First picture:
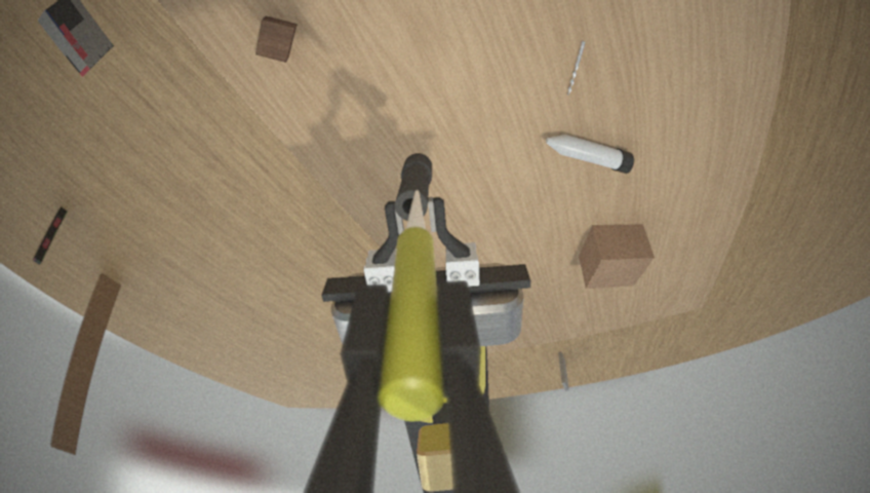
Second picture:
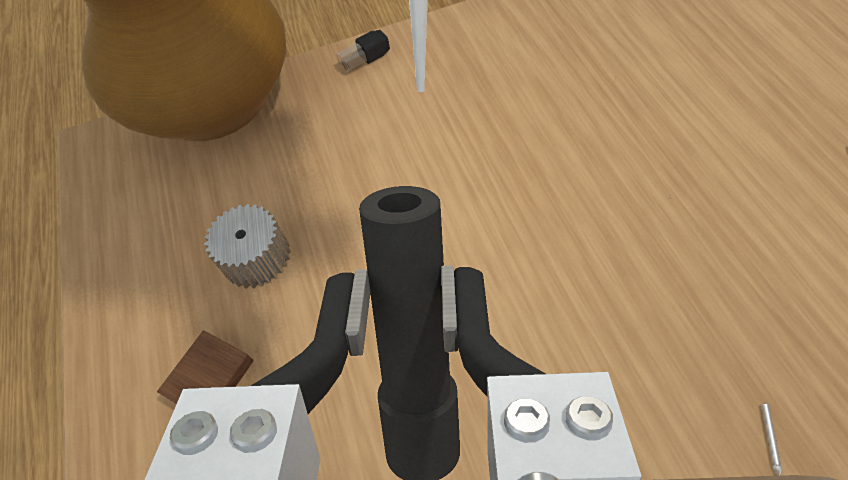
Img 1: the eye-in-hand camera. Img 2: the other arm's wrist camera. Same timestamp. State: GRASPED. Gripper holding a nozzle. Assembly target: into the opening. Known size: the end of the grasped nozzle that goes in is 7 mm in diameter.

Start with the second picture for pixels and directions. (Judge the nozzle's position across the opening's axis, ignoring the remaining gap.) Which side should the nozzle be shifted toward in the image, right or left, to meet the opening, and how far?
Left, 6 mm
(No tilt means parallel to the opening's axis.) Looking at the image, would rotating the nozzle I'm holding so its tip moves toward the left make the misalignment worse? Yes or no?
Yes
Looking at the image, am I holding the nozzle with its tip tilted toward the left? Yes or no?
Yes
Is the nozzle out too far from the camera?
Yes
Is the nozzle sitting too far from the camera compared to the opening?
Yes
